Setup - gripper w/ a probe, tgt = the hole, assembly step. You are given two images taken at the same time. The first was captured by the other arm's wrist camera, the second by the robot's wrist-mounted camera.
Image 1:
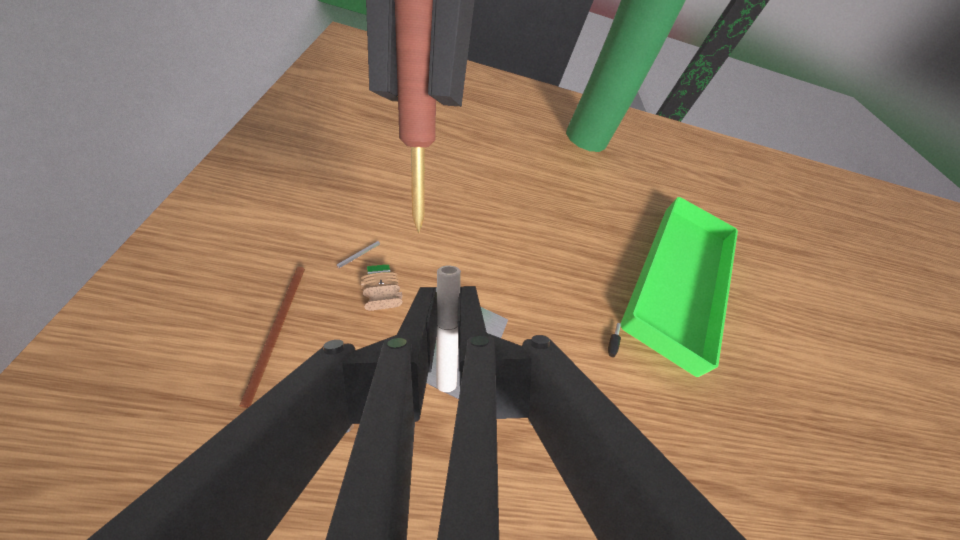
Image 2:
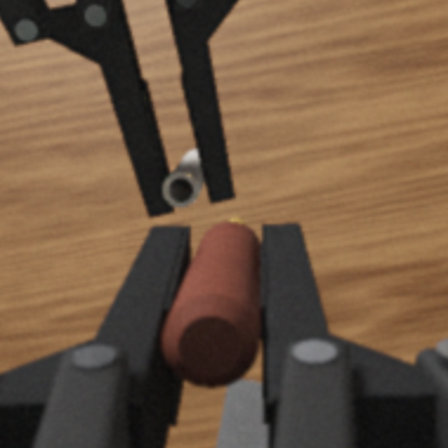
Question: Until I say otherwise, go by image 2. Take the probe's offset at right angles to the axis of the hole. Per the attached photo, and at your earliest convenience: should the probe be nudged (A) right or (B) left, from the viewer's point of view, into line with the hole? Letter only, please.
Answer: B

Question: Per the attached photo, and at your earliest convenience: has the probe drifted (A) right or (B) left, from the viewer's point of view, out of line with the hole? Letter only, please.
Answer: A

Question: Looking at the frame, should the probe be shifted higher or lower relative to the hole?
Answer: Higher
